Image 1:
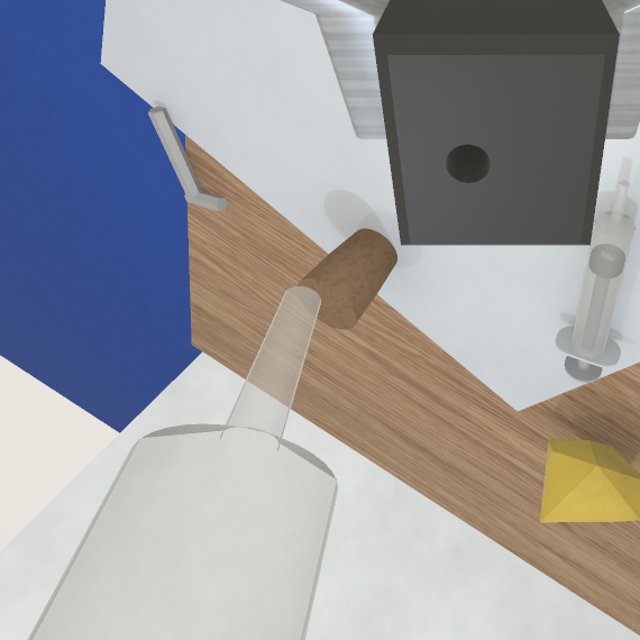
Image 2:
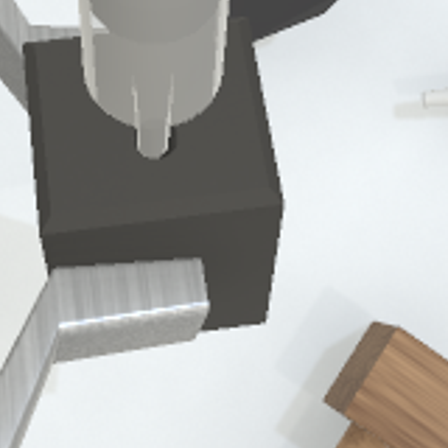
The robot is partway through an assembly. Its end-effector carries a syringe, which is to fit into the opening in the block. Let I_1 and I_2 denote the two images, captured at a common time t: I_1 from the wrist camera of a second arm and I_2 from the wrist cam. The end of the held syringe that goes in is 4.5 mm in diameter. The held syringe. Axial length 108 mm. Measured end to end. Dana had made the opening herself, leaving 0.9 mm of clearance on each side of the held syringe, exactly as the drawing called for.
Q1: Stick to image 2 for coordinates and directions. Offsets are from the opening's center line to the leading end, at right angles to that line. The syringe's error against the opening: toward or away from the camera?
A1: Toward

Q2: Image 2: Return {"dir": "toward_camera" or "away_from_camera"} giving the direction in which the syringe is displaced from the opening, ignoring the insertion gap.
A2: {"dir": "toward_camera"}
